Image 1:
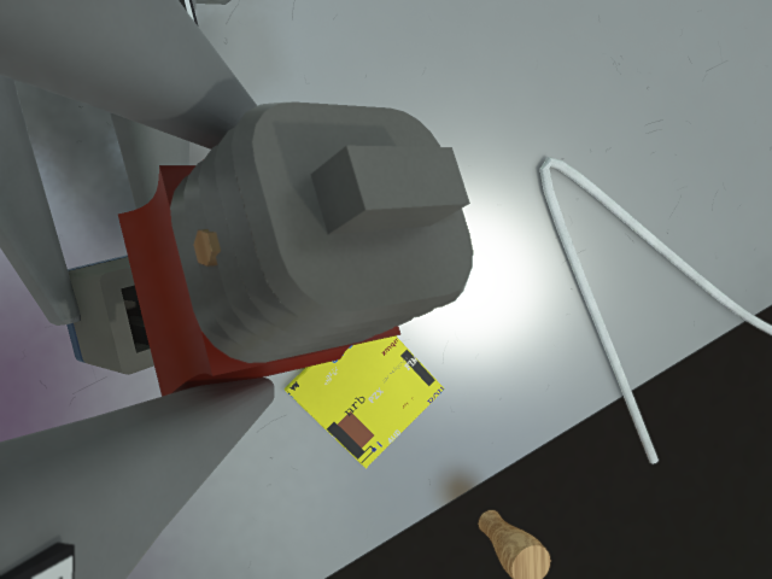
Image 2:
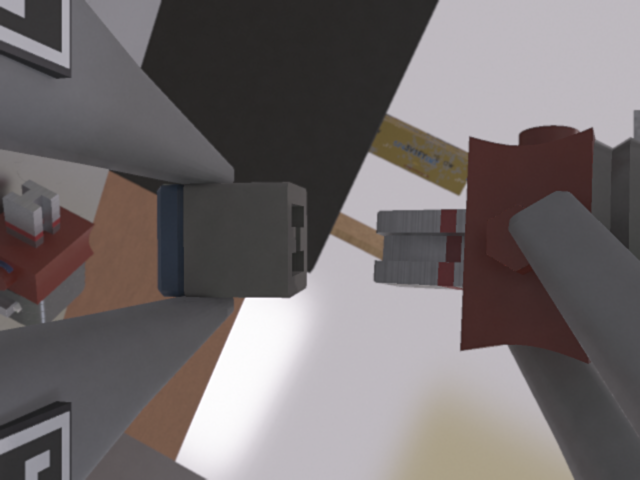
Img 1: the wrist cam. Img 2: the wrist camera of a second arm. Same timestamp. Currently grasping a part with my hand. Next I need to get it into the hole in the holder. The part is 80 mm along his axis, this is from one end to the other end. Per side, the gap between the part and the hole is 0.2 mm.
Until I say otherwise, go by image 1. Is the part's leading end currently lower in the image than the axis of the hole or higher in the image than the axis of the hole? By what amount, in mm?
Lower, 1.1 mm

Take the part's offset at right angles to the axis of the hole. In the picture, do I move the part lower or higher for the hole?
Move it higher in the picture.

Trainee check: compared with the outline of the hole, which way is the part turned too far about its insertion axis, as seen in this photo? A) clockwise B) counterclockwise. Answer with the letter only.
A

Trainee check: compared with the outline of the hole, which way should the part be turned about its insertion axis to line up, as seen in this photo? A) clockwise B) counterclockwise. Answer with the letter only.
B

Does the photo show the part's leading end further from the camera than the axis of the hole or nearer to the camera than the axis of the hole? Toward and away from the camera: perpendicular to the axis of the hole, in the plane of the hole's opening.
Nearer

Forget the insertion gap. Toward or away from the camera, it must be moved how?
Away from the camera

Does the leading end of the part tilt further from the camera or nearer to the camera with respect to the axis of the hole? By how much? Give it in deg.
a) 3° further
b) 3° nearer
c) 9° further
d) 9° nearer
c

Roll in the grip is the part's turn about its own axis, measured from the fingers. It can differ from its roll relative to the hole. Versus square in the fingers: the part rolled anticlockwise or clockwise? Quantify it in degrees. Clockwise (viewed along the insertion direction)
Anticlockwise, 8°

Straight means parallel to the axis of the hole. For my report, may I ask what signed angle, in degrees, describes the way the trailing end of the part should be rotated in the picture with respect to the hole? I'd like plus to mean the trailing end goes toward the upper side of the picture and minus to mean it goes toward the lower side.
-18°

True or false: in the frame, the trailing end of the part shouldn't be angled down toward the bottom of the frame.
False
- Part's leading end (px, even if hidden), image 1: [193, 321]
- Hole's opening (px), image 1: [159, 312]
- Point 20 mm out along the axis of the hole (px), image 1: [200, 317]
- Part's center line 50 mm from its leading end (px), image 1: [306, 246]
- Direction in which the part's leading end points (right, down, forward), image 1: [-0.60, 0.30, 0.74]
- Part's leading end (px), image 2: [387, 250]
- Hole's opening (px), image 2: [298, 239]
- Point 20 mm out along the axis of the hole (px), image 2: [382, 239]
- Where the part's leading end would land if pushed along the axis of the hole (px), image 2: [298, 250]
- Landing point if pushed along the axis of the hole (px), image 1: [149, 315]
